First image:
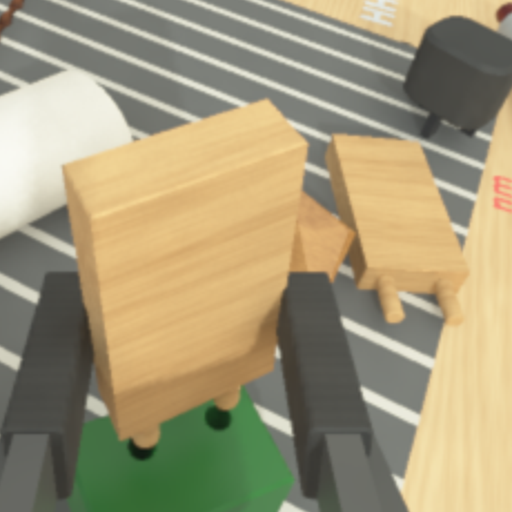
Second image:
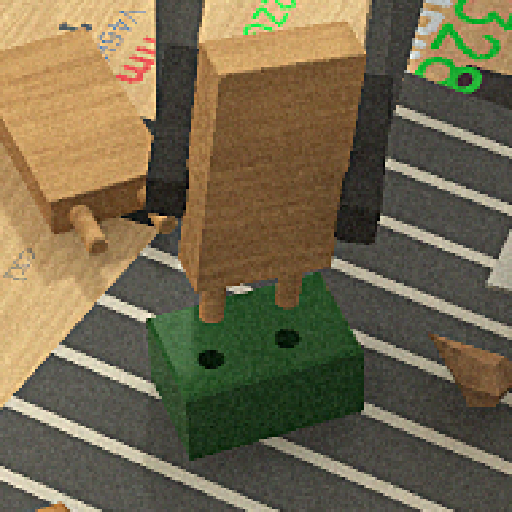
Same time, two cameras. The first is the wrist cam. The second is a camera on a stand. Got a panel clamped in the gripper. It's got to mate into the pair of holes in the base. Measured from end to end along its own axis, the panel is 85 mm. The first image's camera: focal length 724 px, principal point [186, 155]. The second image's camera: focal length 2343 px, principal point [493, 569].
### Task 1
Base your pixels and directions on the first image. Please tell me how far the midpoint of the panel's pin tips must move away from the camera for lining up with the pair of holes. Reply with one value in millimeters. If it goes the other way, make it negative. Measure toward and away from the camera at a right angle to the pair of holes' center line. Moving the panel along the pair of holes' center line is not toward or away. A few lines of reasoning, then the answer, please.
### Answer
The first image: tip at [186, 416], pair of holes at [180, 431]
The second image: tip at [248, 309], pair of holes at [249, 348]
Let g be the gap along the axis, d the offset away from the first image's camera, and s the offset to the right in the first image
s ≈ 0.5 mm
In the first image it looks 3.5 mm out along the axis: 0.47 g + 0.88 d = 3.5
In the second image it looks 10.1 mm out along the axis: 0.69 g - 0.67 d + 0.25 s = 10.1
Solving: g = 12.1 mm, d = -2.5 mm
So: +2.5
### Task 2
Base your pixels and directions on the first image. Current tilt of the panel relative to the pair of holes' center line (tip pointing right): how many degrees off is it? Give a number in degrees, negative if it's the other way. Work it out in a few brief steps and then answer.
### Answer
Tip at [186, 416]
50 mm back along its center line: [186, 288]
If it were straight, that would be at [221, 286]
The difference has a component of 32.7 px left
At about 5.29 px/mm, that's 32.7 / 5.29 = 6.2 mm
Its tail end leans asin(6.2 / 50) = 7° that way, so its tip points right
So: +7
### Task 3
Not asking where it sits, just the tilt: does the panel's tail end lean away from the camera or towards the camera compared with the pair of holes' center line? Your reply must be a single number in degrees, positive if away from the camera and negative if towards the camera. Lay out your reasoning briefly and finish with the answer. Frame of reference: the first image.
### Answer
If it were straight, the panel would be seen about 29° from end-on
It's seen about 27° from end-on
Its tail end leans 29 - 27 = 2° towards the camera, so its tip points away from the camera
So: -2
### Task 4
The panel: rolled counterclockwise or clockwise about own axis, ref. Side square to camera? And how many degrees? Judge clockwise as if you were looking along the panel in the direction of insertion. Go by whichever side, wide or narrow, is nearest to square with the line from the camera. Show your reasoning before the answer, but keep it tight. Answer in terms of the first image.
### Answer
Across its tip, its midline runs from [134, 440] to [236, 393]
Square to the camera, that would run from [129, 416] to [243, 416]
So it's rolled about 26° counterclockwise
So: counterclockwise, 26 deg
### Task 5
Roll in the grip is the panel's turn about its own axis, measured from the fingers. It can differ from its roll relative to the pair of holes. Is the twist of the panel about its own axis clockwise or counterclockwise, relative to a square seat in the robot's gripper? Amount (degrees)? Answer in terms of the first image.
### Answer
counterclockwise, 26 deg
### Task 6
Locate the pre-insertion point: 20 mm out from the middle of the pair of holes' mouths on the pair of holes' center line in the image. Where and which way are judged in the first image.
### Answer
[191, 389]
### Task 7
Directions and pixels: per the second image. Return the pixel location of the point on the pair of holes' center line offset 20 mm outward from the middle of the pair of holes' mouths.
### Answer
[246, 293]
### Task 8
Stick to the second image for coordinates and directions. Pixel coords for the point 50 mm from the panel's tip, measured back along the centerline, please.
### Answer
[268, 162]
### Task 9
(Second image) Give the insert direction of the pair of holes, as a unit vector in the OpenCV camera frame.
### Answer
[-0.04, 0.62, 0.78]
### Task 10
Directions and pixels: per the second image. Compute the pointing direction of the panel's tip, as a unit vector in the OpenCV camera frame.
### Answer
[-0.18, 0.63, 0.76]
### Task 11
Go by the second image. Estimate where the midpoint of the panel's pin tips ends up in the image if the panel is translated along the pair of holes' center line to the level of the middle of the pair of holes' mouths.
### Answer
[250, 341]
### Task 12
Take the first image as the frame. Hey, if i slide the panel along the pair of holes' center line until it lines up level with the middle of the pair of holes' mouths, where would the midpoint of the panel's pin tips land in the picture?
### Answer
[180, 440]
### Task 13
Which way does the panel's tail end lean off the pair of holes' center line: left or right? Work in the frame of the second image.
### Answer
right
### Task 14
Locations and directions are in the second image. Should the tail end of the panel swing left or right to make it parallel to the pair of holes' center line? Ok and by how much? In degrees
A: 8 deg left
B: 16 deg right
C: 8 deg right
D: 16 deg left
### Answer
A
